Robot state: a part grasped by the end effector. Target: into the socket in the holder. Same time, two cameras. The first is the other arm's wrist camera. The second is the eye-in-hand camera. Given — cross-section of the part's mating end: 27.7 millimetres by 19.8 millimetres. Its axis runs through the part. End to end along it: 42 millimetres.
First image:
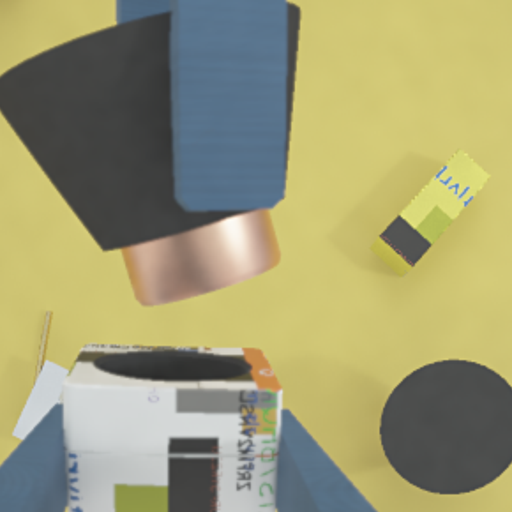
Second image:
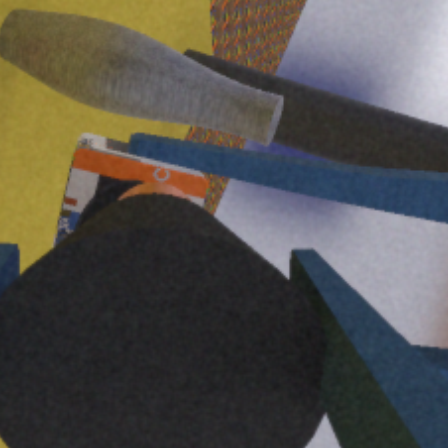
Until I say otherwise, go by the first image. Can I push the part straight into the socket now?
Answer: Not yet. Tilt the part's back end 18° to the right, pivoting on its tip. Twist it 14° clockwise, as seen from its back end. Shift the part 6.6 mm to the left and 3.9 mm away from the viewer. Then push it straight in.

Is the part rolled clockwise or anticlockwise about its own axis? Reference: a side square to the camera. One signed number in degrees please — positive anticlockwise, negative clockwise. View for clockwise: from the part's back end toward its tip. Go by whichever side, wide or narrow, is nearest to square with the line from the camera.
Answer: 14

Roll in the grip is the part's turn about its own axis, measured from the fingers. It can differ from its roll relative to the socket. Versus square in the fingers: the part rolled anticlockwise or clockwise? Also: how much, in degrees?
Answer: 0°

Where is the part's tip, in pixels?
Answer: [211, 282]

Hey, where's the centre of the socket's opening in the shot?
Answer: [172, 364]

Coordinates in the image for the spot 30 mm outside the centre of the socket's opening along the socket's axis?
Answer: [177, 204]

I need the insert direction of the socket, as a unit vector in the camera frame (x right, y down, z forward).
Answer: [-0.04, 1.00, 0.04]

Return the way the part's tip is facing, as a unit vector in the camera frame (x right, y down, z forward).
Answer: [0.27, 0.96, 0.07]

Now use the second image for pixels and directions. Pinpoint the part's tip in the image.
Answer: [154, 242]

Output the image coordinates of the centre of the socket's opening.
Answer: [123, 247]

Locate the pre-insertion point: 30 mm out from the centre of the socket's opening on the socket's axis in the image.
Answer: [129, 291]

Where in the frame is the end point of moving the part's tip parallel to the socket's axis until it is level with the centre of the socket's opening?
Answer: [149, 222]

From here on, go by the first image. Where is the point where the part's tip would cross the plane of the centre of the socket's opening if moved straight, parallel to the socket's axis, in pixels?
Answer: [208, 371]
